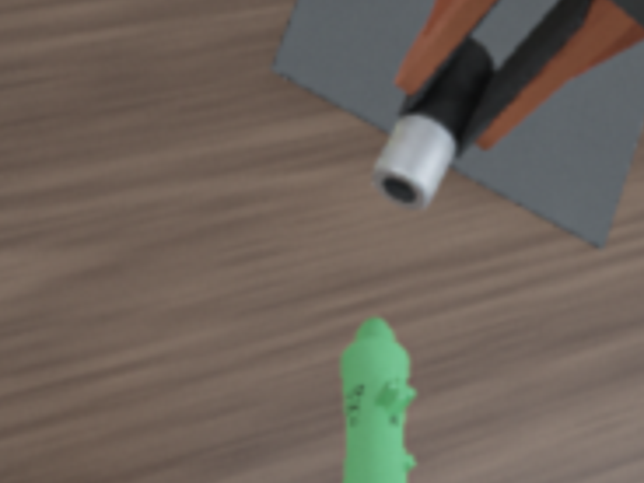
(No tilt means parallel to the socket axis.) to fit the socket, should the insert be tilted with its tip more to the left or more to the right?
right
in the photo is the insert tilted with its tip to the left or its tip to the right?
left
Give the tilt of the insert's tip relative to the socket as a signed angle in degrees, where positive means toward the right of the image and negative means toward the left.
-17°
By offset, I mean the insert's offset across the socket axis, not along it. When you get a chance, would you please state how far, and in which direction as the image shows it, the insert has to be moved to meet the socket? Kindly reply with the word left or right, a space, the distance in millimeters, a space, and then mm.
left 5.3 mm
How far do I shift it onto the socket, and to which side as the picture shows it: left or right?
5.3 mm to the left
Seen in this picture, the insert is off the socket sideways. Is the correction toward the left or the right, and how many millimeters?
Toward the left, 5.3 mm
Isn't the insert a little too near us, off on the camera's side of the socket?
No
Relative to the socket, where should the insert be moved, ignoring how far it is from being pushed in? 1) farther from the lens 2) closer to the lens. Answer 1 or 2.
2
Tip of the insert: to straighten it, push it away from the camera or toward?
Toward
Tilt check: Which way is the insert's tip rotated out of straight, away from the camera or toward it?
The tip is rotated 29° away from the camera.
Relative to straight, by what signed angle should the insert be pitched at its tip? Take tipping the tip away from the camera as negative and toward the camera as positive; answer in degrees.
+29°
